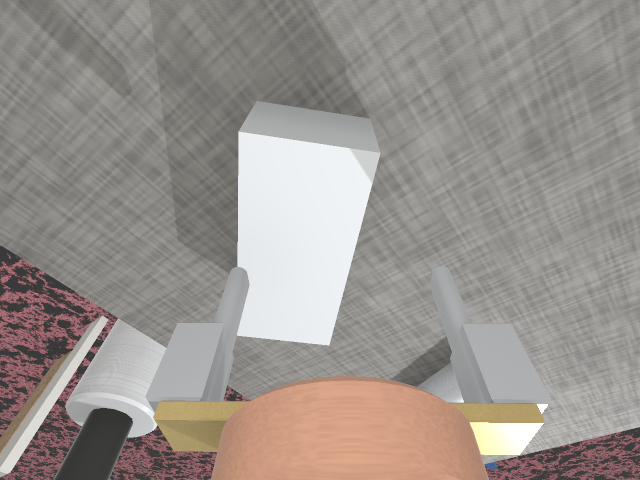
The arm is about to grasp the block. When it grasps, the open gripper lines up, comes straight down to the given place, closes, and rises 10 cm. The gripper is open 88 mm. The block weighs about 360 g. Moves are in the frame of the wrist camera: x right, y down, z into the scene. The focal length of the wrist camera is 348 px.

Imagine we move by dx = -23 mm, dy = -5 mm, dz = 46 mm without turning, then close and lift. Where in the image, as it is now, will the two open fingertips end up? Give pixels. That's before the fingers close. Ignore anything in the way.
[226, 261] and [369, 260]

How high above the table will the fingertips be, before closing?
28 mm

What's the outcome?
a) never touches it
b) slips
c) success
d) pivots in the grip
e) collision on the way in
c

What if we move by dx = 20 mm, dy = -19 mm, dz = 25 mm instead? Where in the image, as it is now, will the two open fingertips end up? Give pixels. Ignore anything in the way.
[294, 239] and [452, 238]

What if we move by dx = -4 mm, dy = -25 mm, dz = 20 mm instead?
[248, 227] and [411, 226]

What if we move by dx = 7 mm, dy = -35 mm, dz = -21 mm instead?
[255, 200] and [464, 198]

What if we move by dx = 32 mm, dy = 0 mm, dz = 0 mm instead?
[313, 277] and [496, 277]

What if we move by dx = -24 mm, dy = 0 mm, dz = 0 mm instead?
[198, 277] and [380, 277]

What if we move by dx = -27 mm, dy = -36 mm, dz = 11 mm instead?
[201, 205] and [371, 203]

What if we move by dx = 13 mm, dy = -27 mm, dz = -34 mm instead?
[263, 218] and [492, 217]

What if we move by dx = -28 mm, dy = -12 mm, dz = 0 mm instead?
[190, 252] and [372, 252]
